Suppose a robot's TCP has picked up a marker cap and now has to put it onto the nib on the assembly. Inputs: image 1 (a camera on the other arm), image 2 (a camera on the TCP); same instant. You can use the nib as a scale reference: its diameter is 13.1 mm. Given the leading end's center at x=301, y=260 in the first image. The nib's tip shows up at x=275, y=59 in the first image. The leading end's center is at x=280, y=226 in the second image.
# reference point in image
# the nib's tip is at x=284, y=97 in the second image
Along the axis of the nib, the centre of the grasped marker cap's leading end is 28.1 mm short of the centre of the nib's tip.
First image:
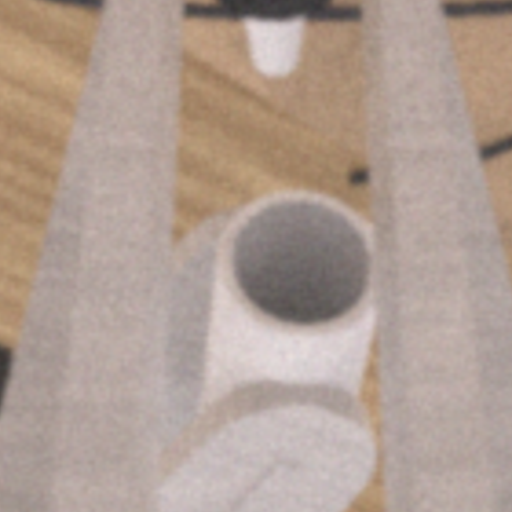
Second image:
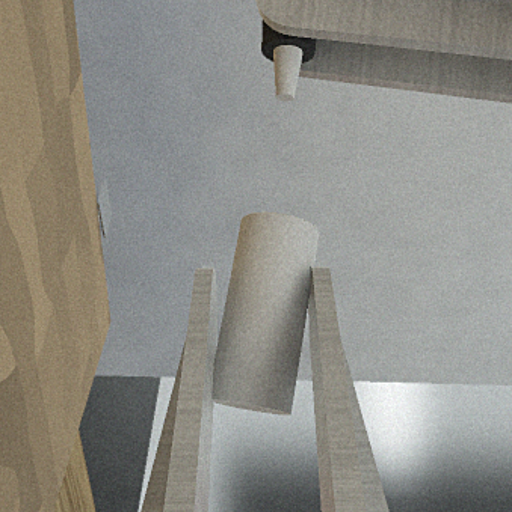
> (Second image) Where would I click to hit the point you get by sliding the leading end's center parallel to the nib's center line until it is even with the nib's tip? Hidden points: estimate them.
x=288, y=102
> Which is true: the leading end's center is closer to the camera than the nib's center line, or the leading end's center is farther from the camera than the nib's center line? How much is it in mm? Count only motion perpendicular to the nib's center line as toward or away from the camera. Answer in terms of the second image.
2.3 mm farther
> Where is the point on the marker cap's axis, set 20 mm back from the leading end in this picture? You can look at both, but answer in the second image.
x=264, y=317
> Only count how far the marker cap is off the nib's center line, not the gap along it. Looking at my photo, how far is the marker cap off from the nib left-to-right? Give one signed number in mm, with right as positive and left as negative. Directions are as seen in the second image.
+0.9 mm
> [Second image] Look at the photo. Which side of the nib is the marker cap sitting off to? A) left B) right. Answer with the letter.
B
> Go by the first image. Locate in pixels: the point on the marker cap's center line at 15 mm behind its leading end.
x=288, y=339
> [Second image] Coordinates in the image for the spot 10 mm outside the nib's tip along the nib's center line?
x=281, y=141
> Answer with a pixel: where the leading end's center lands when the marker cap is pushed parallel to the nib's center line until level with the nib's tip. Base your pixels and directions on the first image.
x=302, y=64
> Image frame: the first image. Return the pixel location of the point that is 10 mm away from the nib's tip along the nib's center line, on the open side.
x=276, y=133
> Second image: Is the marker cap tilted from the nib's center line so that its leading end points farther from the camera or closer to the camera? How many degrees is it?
4.9 degrees farther
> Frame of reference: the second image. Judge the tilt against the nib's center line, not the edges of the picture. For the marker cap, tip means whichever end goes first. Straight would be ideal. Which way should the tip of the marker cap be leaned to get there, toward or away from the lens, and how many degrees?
Toward the lens, 4.9°
